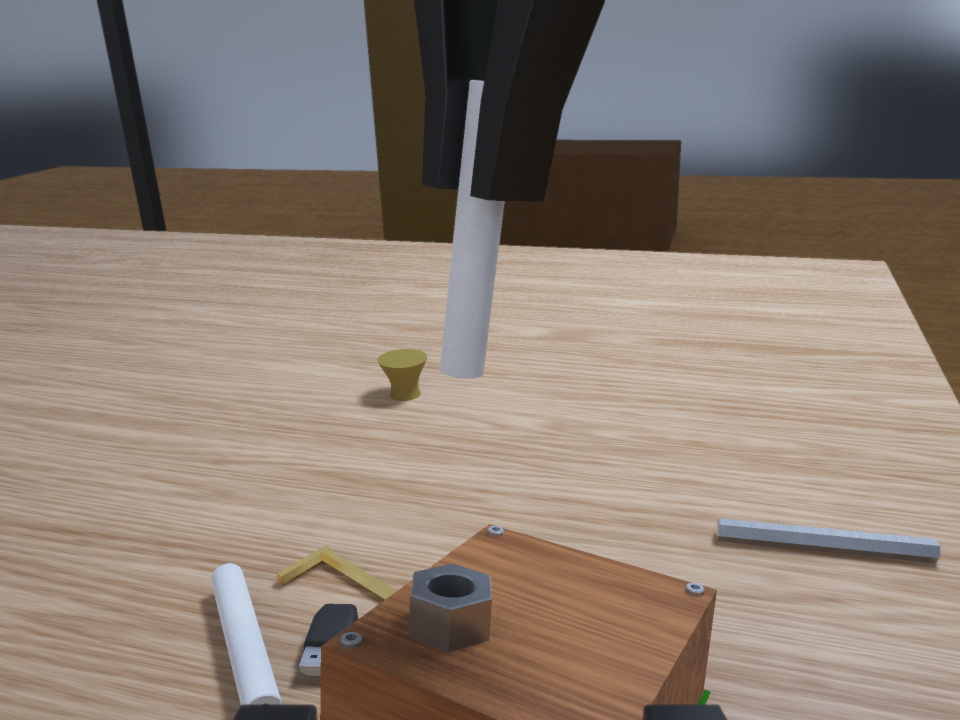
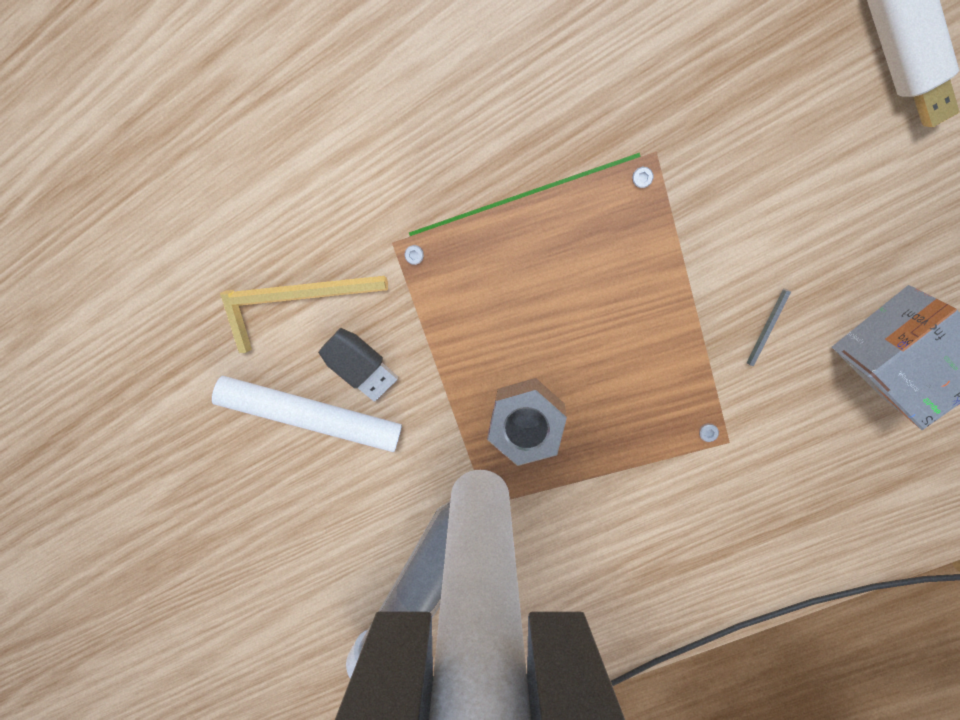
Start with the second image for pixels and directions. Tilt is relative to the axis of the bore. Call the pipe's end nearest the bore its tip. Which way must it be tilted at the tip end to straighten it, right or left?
right
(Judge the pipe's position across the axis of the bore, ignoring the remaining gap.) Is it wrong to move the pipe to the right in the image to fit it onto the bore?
No
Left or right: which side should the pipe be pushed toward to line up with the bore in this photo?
right
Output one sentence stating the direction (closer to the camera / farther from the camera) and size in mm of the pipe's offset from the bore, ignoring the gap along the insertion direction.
The pipe is 6.6 mm closer to the camera.
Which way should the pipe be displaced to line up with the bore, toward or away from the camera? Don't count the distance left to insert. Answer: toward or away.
away
